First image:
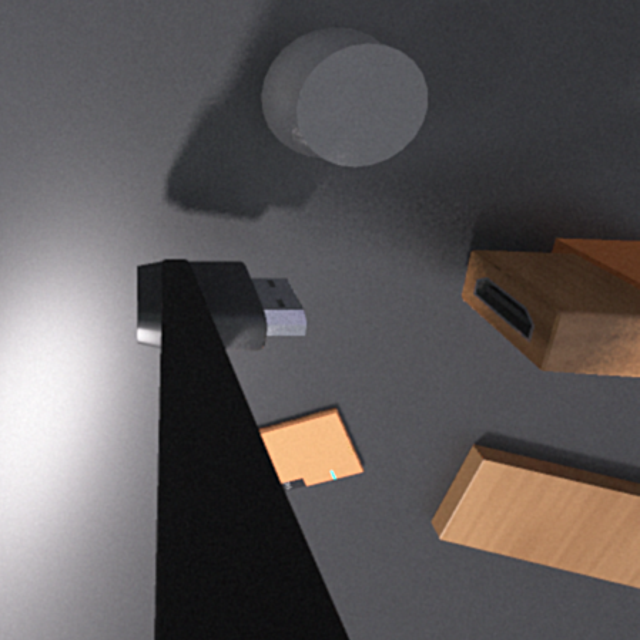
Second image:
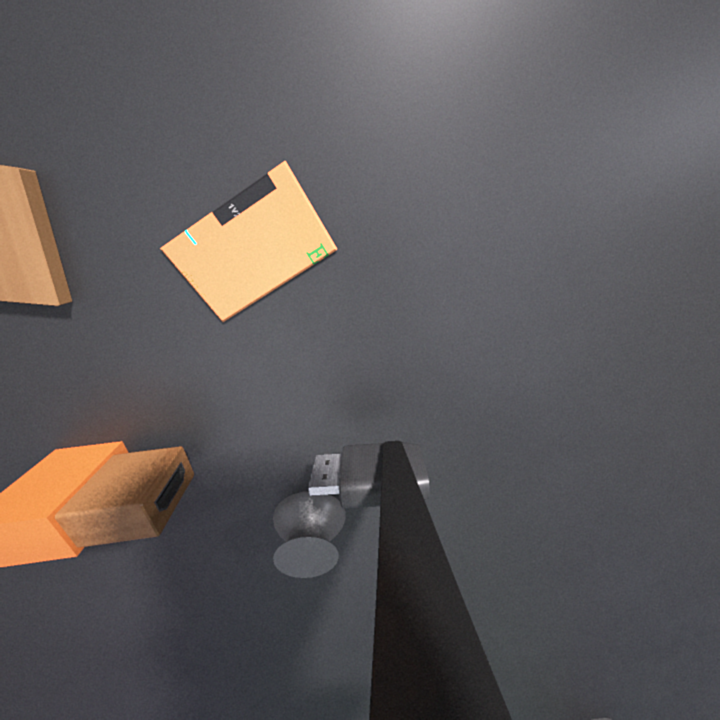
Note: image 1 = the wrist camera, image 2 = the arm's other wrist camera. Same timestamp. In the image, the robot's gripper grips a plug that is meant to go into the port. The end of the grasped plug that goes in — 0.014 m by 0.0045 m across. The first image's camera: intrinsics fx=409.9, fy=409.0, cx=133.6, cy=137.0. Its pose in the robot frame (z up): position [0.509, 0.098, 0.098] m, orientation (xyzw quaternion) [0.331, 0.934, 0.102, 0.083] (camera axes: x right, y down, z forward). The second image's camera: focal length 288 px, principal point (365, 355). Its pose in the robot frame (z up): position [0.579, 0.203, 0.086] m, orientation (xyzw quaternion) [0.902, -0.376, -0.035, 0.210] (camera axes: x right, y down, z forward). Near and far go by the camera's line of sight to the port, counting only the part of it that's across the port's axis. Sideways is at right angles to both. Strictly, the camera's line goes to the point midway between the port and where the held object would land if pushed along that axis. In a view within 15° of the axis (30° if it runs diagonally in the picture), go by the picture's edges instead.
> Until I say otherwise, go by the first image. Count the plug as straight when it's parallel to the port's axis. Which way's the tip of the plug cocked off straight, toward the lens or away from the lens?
Away
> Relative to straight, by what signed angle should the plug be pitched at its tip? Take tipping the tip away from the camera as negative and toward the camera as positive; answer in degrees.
+4°
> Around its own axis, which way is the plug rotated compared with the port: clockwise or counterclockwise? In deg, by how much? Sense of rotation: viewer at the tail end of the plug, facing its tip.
clockwise, 5°
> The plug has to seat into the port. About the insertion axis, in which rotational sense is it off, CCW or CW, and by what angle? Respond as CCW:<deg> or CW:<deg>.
CW:5
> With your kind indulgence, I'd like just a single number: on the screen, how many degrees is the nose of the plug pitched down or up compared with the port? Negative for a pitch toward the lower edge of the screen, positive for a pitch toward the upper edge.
+3°
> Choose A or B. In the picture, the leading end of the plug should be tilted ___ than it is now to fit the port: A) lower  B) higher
A
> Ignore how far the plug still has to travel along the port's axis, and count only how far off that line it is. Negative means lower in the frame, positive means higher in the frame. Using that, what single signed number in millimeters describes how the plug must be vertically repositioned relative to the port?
+1.7 mm
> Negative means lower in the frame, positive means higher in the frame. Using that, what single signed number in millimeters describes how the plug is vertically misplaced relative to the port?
-1.7 mm
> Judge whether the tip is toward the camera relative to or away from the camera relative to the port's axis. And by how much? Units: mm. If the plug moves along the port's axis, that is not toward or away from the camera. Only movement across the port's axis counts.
toward, 2.4 mm
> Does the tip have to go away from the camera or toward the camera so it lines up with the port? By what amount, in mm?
away, 2.4 mm
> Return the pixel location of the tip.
(294, 301)
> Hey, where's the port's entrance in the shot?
(502, 304)
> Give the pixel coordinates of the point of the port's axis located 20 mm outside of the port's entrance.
(403, 299)
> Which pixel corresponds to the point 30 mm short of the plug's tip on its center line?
(154, 301)
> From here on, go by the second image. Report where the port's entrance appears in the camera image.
(172, 487)
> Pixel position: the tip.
(313, 476)
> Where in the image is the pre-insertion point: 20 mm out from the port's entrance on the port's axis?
(237, 478)
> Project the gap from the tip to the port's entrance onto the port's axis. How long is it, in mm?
43.7 mm
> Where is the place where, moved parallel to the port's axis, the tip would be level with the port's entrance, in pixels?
(167, 495)
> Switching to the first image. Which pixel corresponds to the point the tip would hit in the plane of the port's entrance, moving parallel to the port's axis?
(513, 313)
